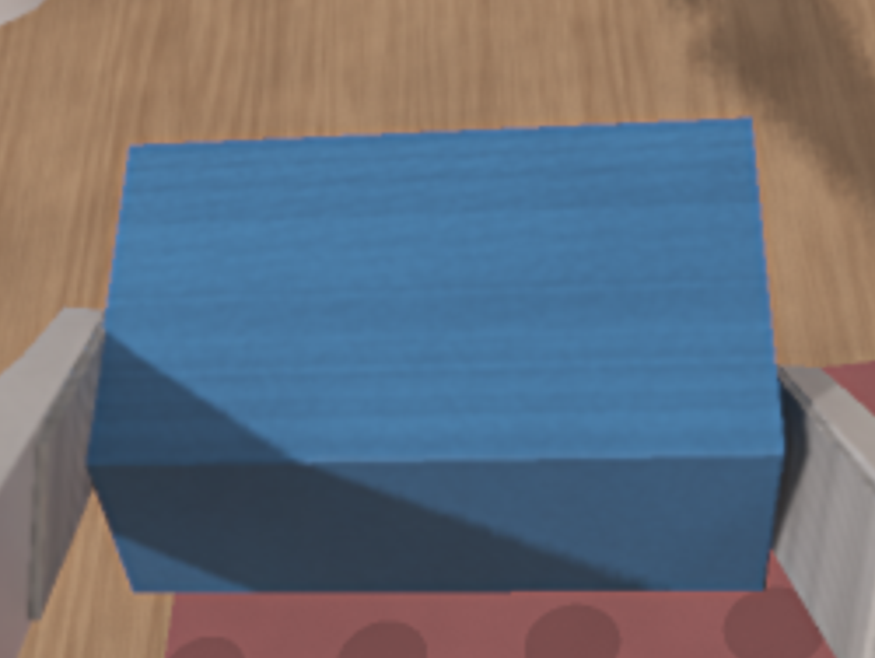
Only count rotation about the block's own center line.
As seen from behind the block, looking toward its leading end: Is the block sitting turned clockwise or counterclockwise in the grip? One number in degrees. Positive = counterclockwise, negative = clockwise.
9.4
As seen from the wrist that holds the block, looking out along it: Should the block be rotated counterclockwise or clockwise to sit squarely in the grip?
Clockwise
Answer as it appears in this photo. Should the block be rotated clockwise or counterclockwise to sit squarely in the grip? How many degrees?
Clockwise, 9.4°
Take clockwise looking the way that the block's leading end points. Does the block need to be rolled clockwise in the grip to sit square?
Yes
